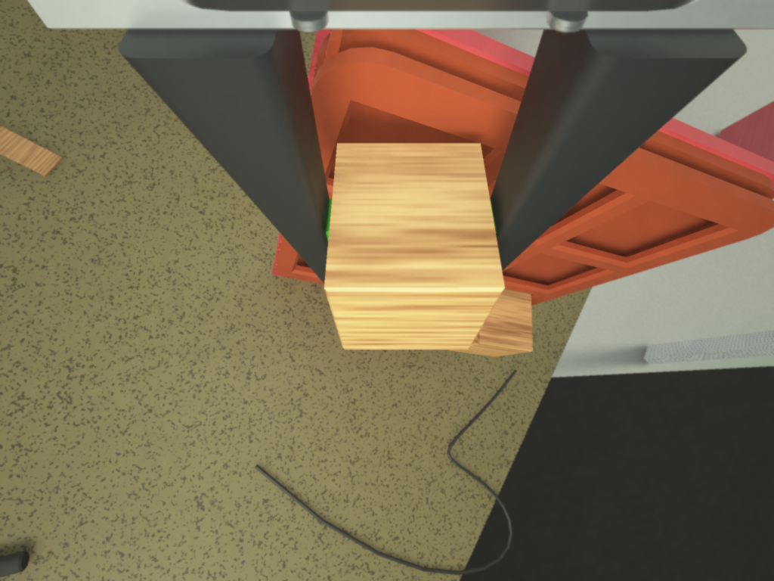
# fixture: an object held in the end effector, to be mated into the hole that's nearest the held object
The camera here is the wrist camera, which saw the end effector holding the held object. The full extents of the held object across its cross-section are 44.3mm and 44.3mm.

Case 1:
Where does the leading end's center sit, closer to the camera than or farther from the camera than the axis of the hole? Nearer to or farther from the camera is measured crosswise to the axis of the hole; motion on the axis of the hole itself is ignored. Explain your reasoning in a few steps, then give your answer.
Leading end at [405, 191], hole at [400, 172]
Gap along the axis ≈ 12.2 mm
Pushed straight in, it lands at [407, 162]
Its miss has a component of 9.9 px closer to the camera
Scale that way ≈ 1.6 px/mm
Offset = 9.9 / 1.6 = 6.2 mm
Final answer: Closer
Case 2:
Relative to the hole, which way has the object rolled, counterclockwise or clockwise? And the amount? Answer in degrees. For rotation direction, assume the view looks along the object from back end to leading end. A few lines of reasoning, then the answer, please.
Across its leading end, its midline runs from [346, 191] to [464, 191]
Matched to the hole, that would run from [348, 176] to [457, 205]
So it's rolled about 20° counterclockwise
Final answer: 20° counterclockwise
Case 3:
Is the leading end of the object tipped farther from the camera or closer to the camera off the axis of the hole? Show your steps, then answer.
If it were straight, the object would be seen about 58° from end-on
It's seen about 47° from end-on
Its back end leans 58 - 47 = 11° closer to the camera, so its leading end points farther from the camera
Final answer: Farther
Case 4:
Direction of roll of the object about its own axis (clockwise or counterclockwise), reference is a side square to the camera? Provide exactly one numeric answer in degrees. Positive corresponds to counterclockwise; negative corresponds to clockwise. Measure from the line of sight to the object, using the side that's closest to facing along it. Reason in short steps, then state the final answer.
Across its leading end, its midline runs from [346, 191] to [464, 191]
Square to the camera, that would run from [347, 194] to [465, 189]
So it's rolled about 4° clockwise
Final answer: -4
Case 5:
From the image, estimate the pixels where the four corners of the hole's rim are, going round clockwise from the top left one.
[355, 106], [494, 152], [430, 215], [325, 188]
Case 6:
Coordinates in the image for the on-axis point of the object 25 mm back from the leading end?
[407, 249]
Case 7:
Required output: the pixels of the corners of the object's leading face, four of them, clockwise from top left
[340, 143], [477, 143], [455, 228], [351, 228]
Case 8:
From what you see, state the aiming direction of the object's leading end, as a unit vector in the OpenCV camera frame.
[0.00, -0.88, 0.47]
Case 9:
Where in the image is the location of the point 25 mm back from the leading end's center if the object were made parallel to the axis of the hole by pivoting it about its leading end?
[400, 255]
